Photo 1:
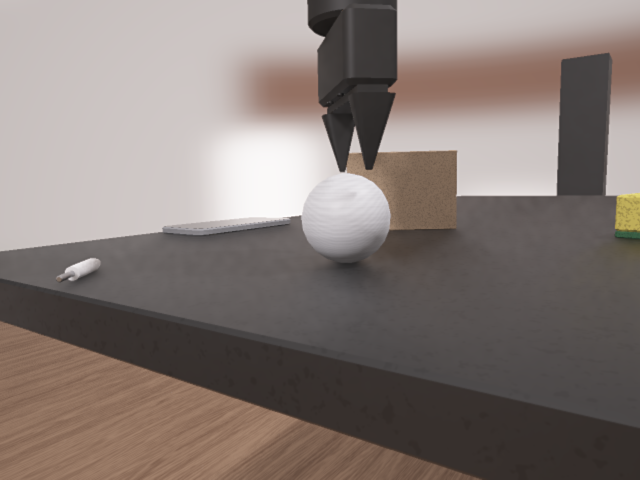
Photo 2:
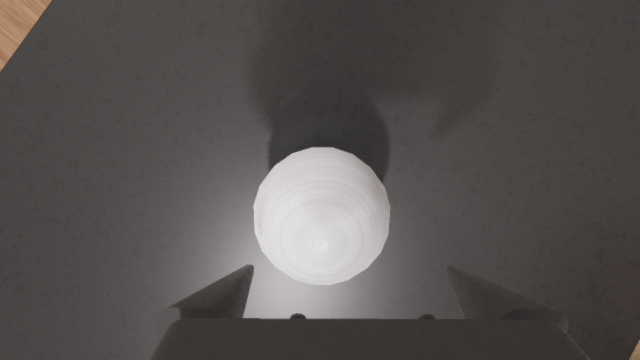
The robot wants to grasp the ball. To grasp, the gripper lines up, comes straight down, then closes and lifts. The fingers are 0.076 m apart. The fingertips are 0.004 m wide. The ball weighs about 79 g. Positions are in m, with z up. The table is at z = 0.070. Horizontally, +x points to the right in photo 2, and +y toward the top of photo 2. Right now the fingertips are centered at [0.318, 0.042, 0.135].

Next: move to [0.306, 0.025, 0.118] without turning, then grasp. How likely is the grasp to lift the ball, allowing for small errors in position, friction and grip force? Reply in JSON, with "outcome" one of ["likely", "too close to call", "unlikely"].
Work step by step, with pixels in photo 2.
Open fingertips: [235, 283] and [406, 283]
Their height above the table: 0.048 m
Way in: clear.
The fingers overlap it by 0.003 m from their tips.
They meet a corner or a slope.
That's too steep for friction to hold.
Answer: {"outcome": "unlikely"}

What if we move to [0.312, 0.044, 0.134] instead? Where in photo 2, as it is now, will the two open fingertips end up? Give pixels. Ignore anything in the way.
[239, 262] and [431, 262]

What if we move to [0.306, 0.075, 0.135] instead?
[217, 189] and [422, 189]

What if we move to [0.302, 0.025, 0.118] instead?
[227, 283] and [397, 283]
